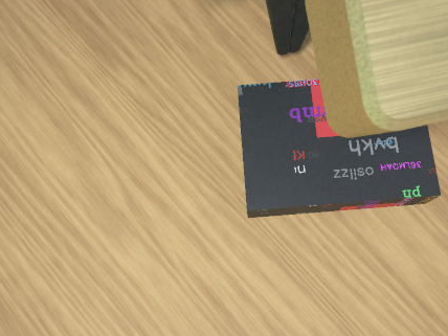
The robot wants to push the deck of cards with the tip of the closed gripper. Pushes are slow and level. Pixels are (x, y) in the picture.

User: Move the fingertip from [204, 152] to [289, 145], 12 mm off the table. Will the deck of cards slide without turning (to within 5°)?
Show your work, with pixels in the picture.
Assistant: In the picture, it goes mostly right.
The center of mass is at [331, 145].
The push's line passes through the center of mass.
Pushing right, through the center of mass, slides it with almost no turn.
Answer: Yes
